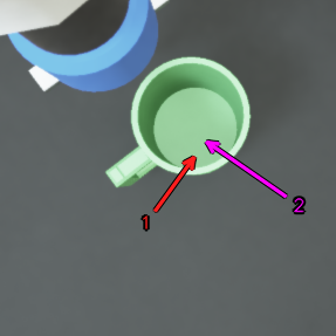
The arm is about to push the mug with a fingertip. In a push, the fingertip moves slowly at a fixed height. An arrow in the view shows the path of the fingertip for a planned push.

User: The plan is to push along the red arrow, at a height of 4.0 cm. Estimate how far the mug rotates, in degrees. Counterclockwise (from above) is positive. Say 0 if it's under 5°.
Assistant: 26
